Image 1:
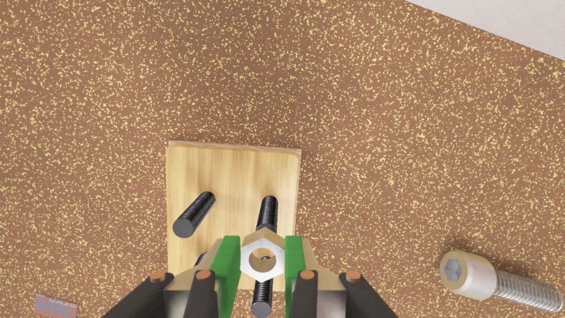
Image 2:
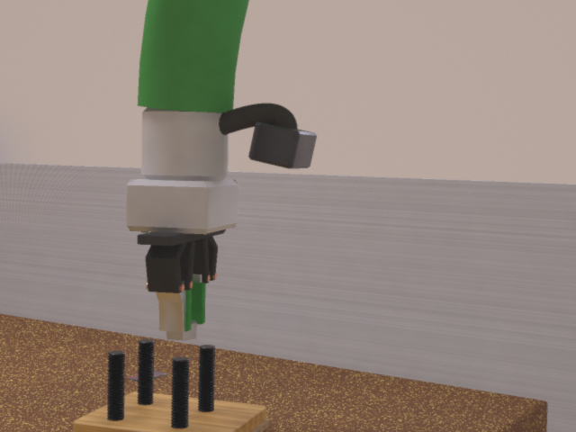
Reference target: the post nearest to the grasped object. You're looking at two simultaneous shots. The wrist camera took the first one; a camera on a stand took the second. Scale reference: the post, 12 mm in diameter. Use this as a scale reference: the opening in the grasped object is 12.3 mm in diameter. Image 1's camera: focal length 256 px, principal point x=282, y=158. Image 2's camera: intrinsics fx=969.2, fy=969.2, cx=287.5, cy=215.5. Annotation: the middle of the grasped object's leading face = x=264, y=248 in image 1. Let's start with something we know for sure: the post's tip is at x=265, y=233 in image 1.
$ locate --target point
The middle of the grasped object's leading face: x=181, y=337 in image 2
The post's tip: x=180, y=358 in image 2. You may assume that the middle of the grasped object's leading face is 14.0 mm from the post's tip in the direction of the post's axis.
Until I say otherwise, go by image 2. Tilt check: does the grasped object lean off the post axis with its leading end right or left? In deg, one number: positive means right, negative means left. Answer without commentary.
0

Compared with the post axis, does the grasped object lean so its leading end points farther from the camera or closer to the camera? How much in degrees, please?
0°
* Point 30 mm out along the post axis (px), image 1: x=261, y=268
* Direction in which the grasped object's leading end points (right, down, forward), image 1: [0.00, -0.20, 0.98]
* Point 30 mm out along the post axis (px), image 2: x=181, y=313
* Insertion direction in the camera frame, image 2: [-0.02, 1.00, 0.06]
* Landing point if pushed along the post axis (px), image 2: x=180, y=358
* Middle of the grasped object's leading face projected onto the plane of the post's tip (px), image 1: x=265, y=233
